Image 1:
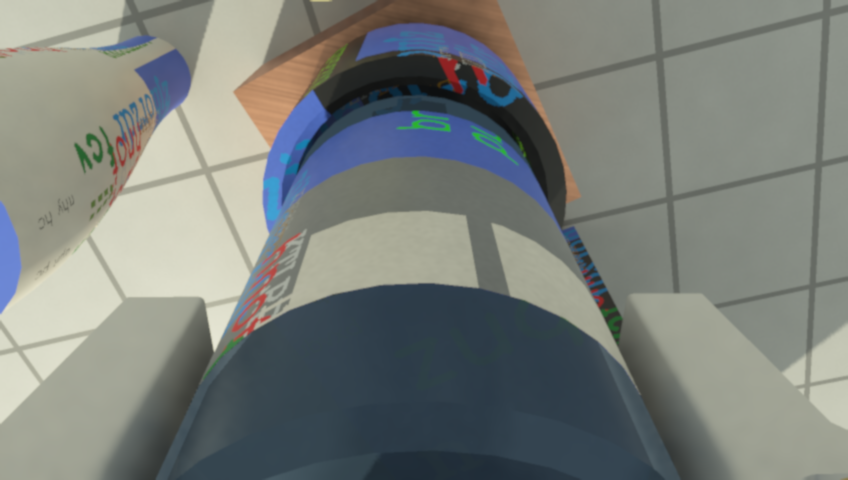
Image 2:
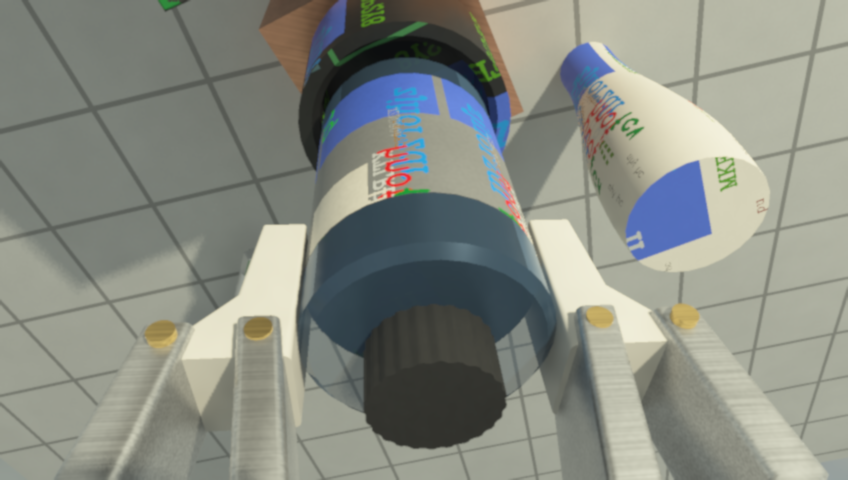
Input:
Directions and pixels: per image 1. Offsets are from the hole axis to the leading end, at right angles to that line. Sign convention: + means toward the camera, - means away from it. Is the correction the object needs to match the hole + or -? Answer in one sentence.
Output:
The correction is -.

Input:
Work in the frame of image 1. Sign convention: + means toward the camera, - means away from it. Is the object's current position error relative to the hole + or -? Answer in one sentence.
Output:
The error is +.

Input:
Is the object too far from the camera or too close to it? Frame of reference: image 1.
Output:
Too close to the camera, by 0.8 mm.
